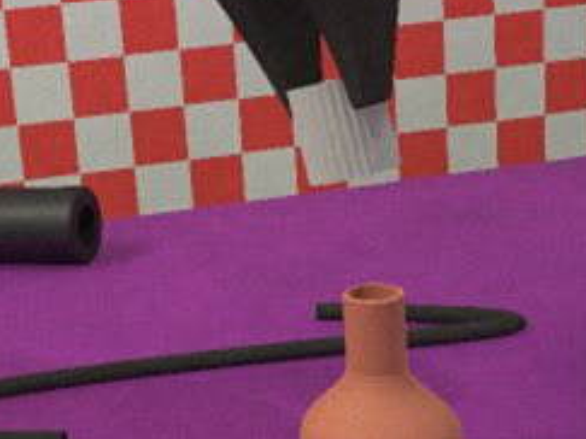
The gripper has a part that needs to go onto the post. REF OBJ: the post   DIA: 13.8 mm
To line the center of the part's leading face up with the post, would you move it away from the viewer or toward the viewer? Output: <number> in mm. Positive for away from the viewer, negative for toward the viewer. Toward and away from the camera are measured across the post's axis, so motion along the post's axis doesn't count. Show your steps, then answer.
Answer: Lower end at (355, 173), post at (373, 292)
Gap along the axis ≈ 28.4 mm
Pushed straight on, it lands at (361, 295)
Its miss has a component of 2.4 px toward the viewer
Scale that way ≈ 1.39 px/mm
Offset = 2.4 / 1.39 = 1.7 mm
Answer: +1.7

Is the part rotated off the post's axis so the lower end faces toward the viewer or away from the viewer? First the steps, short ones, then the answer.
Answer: If it were straight, the part would be seen about 78° from end-on
It's seen about 84° from end-on
Its rear end leans 84 - 78 = 6° away from the viewer, so its lower end points toward the viewer
Answer: toward

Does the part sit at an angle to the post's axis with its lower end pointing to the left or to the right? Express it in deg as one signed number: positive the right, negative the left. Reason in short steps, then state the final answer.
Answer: Lower end at (355, 173)
20 mm back along its center line: (333, 86)
If it were straight, that would be at (350, 84)
The difference has a component of 16.8 px to the left
At about 4.64 px/mm, that's 16.8 / 4.64 = 3.6 mm
Its rear end leans asin(3.6 / 20) = 10° that way, so its lower end points to the right
Answer: +10

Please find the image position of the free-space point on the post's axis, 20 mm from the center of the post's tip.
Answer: (369, 208)

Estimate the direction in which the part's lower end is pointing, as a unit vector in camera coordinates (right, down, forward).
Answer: [0.25, 0.97, 0.07]
